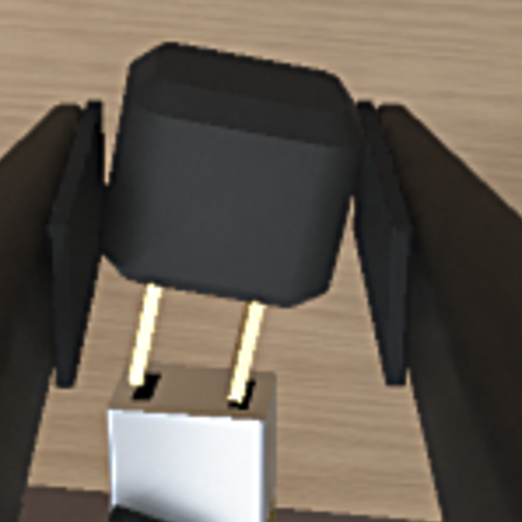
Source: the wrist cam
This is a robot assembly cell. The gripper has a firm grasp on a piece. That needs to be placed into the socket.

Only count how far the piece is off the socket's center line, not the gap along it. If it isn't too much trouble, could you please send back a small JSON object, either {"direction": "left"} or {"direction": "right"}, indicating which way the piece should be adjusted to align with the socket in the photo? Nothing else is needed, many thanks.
{"direction": "right"}

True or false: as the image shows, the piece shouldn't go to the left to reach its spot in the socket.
True

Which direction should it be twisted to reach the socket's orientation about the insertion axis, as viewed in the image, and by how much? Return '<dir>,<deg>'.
clockwise,10

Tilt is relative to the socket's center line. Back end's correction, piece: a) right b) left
b

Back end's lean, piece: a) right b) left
a

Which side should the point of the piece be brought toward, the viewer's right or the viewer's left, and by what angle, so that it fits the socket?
The viewer's right, 11°

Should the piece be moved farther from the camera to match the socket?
Yes
